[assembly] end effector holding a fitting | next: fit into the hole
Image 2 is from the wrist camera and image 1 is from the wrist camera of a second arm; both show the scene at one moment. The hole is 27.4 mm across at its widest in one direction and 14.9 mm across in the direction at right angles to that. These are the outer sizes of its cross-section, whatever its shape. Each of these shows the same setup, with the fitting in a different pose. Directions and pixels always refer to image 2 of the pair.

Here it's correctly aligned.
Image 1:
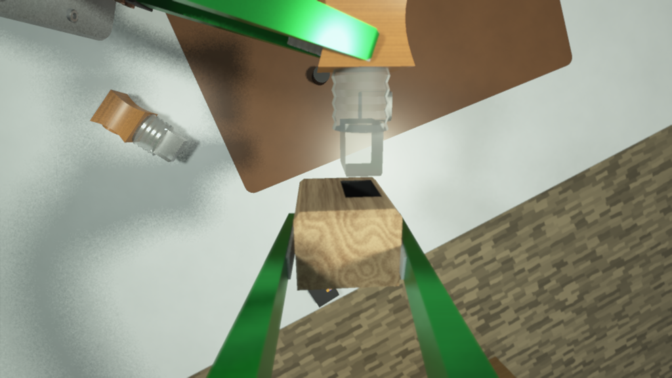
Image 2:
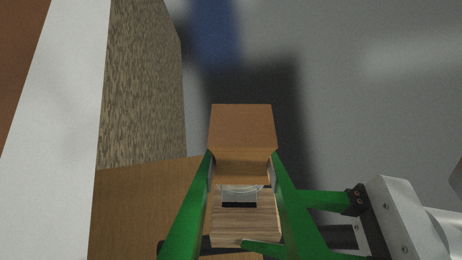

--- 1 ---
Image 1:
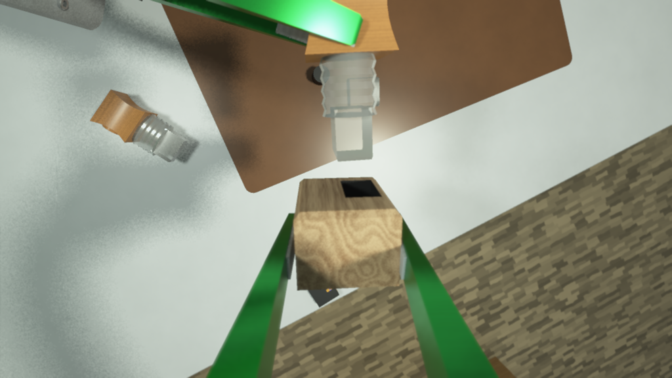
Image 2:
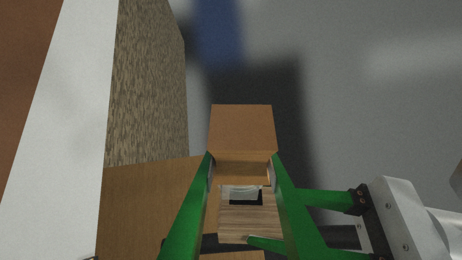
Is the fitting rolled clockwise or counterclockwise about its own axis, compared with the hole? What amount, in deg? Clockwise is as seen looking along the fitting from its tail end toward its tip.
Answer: counterclockwise, 1°
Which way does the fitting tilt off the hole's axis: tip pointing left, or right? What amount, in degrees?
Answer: 0°
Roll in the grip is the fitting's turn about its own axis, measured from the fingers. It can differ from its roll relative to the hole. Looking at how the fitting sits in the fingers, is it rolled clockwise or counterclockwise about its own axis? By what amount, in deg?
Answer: 0°
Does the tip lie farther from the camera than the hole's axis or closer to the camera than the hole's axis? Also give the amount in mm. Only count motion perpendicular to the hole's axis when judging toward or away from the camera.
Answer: closer, 3.3 mm
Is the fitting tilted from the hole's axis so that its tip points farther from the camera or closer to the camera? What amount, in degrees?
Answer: farther, 2°
